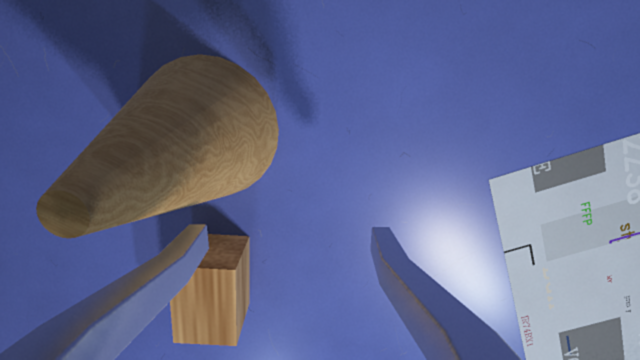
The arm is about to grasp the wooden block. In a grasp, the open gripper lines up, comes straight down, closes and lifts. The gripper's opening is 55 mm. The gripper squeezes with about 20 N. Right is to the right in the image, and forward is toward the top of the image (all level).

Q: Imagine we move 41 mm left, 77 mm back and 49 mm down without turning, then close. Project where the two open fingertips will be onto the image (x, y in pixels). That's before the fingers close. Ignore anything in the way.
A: (173, 325) and (276, 326)

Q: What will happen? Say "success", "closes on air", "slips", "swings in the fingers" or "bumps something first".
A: closes on air

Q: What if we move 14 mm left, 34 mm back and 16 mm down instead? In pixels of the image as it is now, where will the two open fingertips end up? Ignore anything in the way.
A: (192, 294) and (327, 296)

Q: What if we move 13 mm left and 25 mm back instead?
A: (177, 299) and (330, 301)
